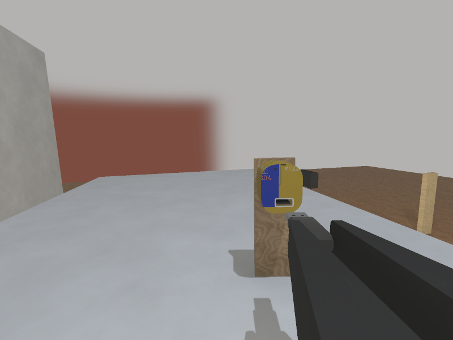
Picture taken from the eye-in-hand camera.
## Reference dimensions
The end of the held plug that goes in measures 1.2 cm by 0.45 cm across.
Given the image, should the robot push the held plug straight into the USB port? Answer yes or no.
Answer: Yes. It's lined up and straight, so guide it straight in.
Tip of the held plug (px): (294, 215)
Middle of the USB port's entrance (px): (284, 202)
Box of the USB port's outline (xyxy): [275, 199, 292, 205]
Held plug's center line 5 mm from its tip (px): (297, 218)
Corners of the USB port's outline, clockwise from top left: (275, 199), (292, 199), (292, 205), (275, 205)
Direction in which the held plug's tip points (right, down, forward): [0.02, -0.14, 0.99]
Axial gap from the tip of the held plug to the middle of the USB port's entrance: 28.7 mm
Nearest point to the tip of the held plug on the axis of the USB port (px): (295, 215)
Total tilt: 0°
